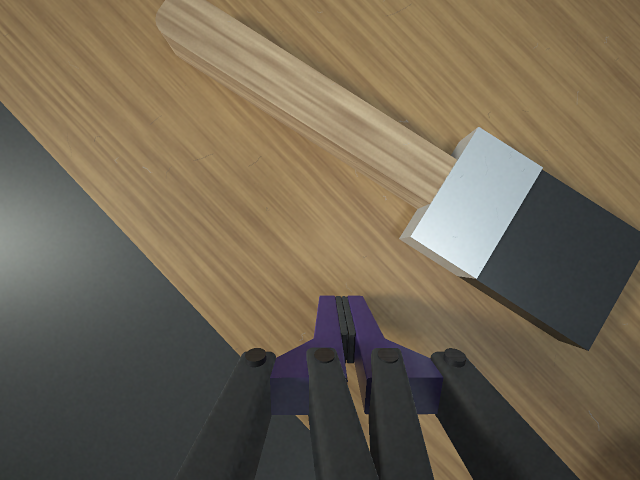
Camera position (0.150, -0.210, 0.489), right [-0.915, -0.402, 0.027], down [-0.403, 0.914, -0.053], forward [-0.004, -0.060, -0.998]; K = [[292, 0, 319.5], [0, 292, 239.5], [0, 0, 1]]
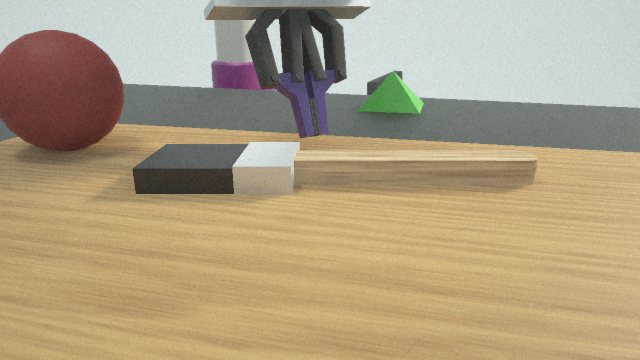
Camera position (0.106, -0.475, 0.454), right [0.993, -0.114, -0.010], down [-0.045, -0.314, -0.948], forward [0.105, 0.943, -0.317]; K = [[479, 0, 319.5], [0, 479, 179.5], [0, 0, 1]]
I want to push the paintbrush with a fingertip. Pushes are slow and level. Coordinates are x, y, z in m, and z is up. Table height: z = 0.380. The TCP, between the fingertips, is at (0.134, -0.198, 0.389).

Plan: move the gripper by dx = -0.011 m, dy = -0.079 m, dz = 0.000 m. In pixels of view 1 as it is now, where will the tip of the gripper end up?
(456, 116)

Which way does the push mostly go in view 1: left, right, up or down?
up

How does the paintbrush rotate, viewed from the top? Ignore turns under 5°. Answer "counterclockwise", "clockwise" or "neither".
clockwise

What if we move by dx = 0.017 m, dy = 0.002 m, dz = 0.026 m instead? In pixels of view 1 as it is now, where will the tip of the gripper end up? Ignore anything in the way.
(286, 309)

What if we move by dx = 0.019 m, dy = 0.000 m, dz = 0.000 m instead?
(289, 286)

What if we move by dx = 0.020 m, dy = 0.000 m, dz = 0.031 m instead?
(275, 298)
